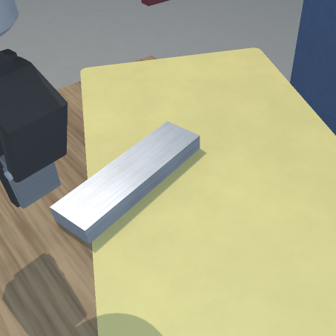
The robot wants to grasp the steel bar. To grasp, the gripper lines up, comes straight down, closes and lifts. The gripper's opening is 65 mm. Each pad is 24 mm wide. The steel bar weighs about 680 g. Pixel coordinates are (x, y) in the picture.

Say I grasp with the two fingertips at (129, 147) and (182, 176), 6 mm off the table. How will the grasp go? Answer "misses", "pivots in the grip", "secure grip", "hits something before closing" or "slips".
secure grip
